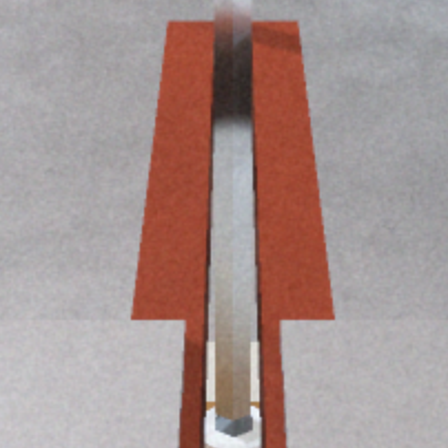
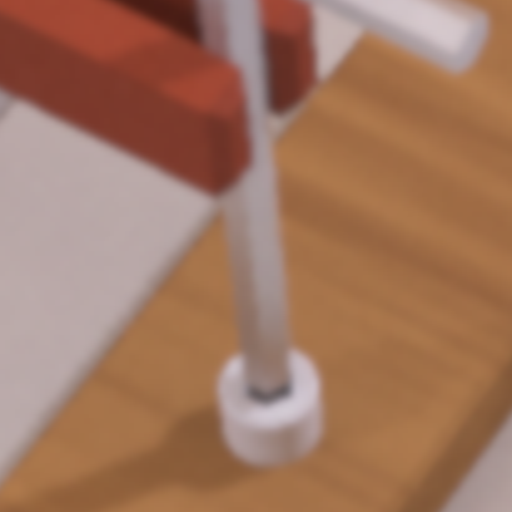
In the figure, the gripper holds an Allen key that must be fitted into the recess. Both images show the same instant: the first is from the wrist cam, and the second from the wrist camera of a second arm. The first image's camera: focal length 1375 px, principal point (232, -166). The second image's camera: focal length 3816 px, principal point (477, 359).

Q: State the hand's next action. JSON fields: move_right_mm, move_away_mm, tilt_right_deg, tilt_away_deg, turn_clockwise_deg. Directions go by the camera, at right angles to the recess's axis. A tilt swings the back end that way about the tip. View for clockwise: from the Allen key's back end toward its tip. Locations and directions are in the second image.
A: {"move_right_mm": -0.1, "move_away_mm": -0.1, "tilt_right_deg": 0, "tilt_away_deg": 0, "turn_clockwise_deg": 0}
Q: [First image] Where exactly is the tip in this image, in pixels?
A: (233, 409)
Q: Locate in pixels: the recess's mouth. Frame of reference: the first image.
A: (234, 423)
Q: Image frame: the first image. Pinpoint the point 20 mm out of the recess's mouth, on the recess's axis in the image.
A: (234, 240)
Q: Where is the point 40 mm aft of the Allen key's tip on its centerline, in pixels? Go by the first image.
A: (232, 26)
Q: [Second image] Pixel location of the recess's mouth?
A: (268, 383)
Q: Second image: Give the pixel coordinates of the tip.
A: (268, 371)
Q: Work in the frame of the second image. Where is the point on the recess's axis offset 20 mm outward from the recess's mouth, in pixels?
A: (251, 227)
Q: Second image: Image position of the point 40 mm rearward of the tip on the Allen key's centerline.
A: (233, 35)
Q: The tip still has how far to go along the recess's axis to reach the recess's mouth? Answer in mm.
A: 2 mm
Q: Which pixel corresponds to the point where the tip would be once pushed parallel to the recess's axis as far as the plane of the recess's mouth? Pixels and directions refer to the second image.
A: (269, 383)
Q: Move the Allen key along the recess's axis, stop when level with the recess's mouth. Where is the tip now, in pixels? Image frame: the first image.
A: (233, 423)
